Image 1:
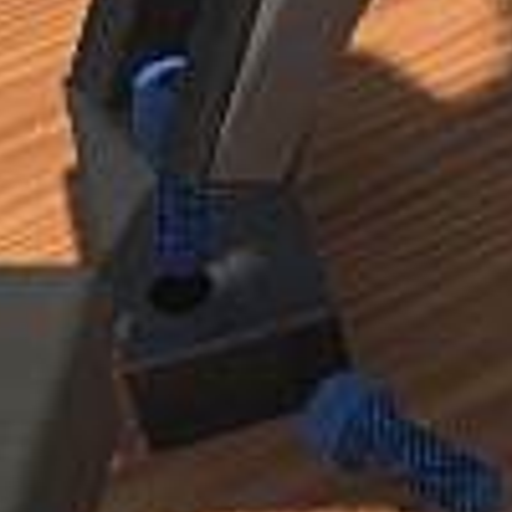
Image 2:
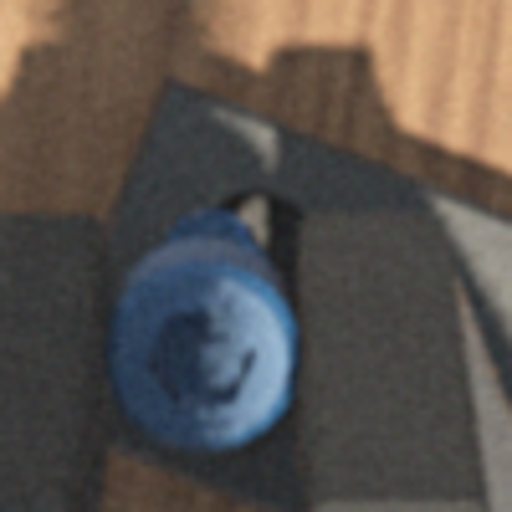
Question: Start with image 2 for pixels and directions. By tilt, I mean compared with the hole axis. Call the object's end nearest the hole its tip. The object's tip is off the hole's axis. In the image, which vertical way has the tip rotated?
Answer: Up
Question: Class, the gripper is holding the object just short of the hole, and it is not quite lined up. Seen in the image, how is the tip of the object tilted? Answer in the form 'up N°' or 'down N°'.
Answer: up 13°
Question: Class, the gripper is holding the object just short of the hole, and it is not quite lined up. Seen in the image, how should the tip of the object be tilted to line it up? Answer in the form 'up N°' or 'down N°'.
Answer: down 13°
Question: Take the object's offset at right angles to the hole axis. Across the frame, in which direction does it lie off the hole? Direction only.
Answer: left
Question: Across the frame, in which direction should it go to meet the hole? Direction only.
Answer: right
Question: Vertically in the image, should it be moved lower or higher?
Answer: Higher
